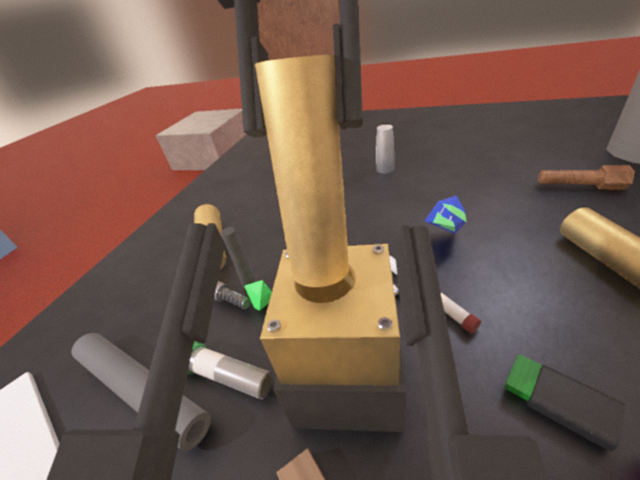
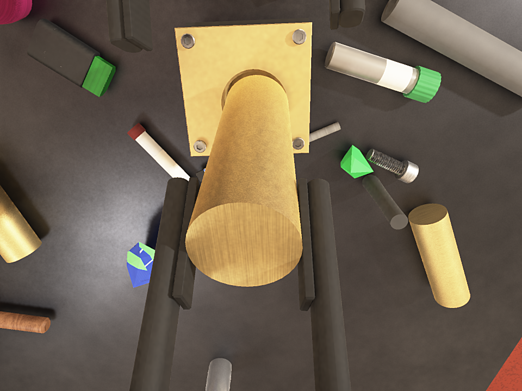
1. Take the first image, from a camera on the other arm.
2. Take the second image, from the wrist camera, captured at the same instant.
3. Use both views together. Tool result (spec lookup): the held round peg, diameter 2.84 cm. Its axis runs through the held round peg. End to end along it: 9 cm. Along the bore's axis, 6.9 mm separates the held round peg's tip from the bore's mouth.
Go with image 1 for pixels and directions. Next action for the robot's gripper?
Tilt the held round peg's back end 4° to the left and 11° toward the viewer, pivoting on its tip. Shift the held round peg 1.4 mm to the right. Then slide it straight in.
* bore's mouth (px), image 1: (324, 279)
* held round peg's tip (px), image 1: (320, 269)
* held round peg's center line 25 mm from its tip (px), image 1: (314, 223)
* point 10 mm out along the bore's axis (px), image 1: (322, 264)
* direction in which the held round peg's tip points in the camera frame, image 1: [0.10, 0.88, 0.46]
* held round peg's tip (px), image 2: (257, 106)
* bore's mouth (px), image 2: (254, 104)
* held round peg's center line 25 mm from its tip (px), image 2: (254, 130)
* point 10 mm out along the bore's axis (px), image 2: (253, 108)
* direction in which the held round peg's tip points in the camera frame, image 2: [0.03, -0.59, 0.81]
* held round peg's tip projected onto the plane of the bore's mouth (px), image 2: (257, 103)
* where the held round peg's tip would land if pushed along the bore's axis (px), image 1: (322, 279)
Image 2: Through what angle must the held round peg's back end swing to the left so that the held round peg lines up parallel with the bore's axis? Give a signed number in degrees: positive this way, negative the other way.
-1
